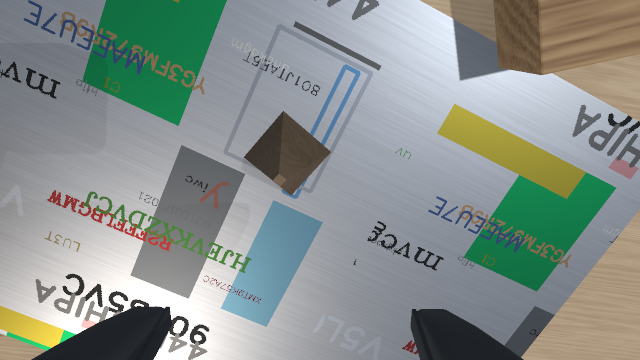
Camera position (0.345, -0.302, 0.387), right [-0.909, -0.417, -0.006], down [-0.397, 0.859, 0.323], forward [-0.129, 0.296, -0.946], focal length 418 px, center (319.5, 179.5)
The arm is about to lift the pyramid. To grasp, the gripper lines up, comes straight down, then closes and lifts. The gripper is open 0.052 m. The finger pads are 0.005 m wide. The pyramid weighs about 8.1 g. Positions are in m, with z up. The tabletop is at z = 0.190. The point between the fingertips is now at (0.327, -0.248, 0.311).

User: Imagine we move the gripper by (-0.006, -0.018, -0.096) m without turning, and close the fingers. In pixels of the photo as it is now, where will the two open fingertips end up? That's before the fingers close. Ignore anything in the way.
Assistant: (276, 145) and (398, 146)

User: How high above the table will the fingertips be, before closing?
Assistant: 0.024 m

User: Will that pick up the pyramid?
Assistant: No.

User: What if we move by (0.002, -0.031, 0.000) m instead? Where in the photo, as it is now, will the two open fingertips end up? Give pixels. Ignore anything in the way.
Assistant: (209, 188) and (477, 191)

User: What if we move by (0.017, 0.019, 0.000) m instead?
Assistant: (72, 353) and (303, 355)

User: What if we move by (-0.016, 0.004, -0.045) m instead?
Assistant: (260, 254) and (419, 256)

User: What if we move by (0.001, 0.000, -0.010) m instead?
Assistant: (179, 286) and (396, 288)

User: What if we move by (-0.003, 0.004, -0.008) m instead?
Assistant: (188, 310) and (407, 312)

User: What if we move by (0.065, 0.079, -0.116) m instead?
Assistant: (80, 245) and (181, 246)
